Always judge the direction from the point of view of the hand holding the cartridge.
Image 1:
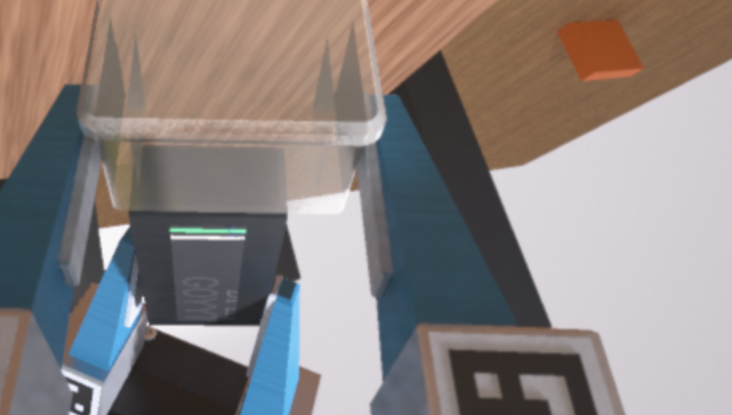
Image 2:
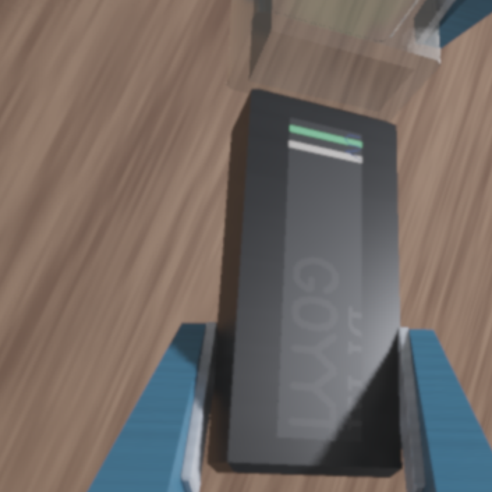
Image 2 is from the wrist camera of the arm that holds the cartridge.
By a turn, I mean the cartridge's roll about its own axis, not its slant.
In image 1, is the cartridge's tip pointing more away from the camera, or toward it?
toward
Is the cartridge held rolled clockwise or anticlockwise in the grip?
clockwise
